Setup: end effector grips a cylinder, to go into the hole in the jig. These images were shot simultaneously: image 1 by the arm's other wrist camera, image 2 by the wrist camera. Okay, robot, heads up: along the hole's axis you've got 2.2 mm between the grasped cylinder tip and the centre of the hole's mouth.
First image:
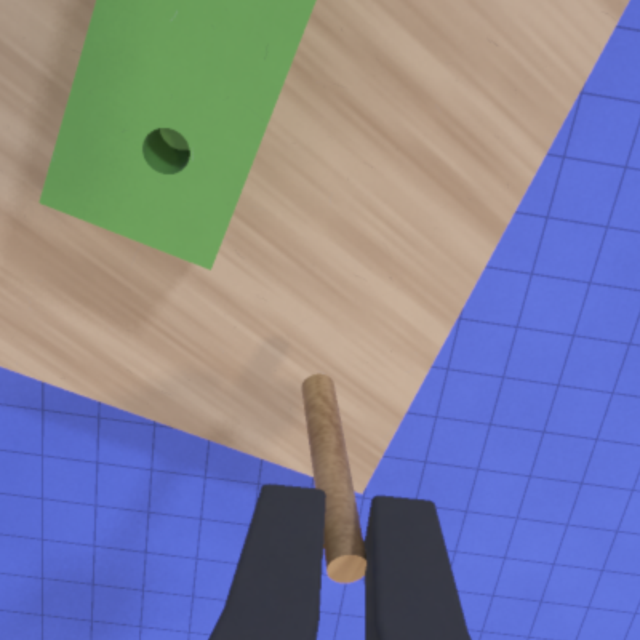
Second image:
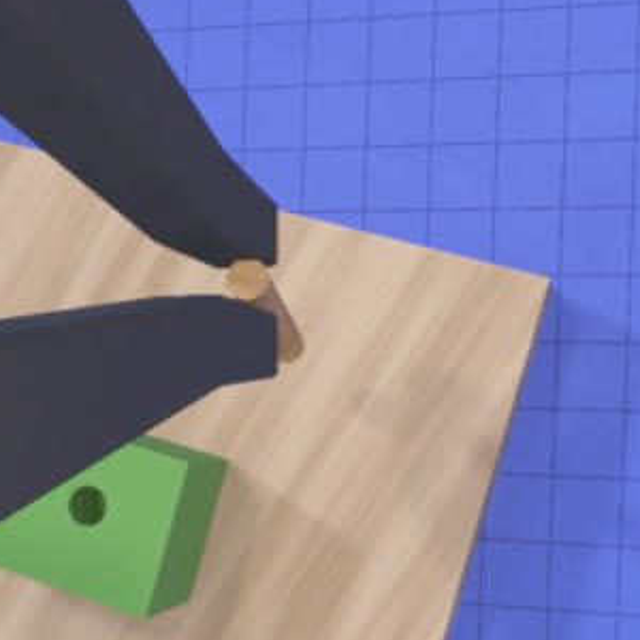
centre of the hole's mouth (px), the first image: [166, 151]
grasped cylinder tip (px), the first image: [317, 387]
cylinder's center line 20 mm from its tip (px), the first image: [331, 473]
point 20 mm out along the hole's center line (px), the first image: [136, 196]
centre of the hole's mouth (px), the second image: [87, 506]
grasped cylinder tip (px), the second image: [287, 346]
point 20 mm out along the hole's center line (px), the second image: [32, 513]
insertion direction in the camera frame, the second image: [0.28, 0.00, 0.96]
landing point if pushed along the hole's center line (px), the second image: [291, 347]
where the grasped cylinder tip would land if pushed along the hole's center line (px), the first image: [318, 380]
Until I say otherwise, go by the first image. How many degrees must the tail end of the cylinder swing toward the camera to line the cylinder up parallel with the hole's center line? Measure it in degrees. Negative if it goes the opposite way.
5
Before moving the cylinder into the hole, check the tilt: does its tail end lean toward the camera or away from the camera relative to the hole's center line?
away
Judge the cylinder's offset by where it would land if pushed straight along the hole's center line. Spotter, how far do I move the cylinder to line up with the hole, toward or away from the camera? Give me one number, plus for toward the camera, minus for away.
+29.5 mm
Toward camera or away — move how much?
29.5 mm toward the camera.
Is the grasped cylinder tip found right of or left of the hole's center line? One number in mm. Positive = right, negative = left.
30.9
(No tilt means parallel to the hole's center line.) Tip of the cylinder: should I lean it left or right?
Right.
